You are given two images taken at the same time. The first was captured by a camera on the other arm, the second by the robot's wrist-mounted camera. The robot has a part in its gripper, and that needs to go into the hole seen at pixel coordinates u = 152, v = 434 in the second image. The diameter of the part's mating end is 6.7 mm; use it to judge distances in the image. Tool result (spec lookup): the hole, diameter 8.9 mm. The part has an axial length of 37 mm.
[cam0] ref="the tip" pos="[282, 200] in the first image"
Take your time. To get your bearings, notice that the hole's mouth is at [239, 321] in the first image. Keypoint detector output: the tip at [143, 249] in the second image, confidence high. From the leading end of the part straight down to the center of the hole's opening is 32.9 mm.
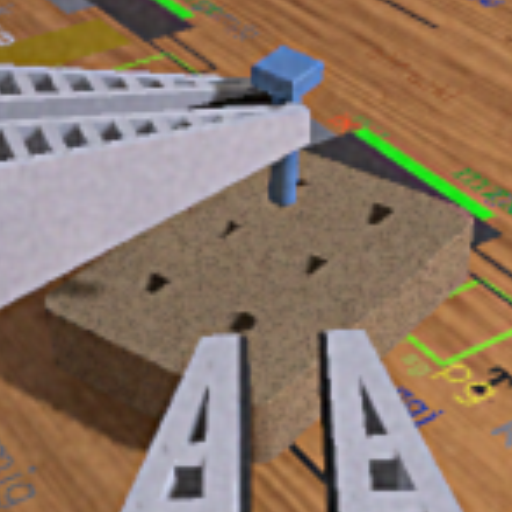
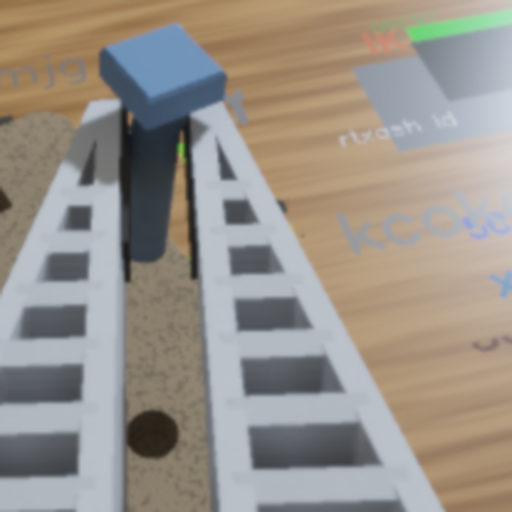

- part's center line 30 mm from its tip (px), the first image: [286, 91]
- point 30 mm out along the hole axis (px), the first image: [234, 221]
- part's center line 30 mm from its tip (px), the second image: [159, 100]
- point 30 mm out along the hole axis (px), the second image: [144, 329]
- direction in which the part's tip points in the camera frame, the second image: [-0.07, 0.70, 0.72]
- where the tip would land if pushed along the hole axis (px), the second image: [152, 369]
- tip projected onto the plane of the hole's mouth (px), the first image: [284, 310]
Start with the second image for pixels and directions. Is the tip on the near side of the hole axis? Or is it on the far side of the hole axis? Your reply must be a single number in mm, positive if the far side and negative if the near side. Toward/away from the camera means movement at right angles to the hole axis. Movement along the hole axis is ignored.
12.2
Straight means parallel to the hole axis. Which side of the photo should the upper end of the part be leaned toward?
The left.
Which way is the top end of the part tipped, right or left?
It's tipped right.
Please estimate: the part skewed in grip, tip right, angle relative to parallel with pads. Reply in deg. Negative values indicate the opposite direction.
-6
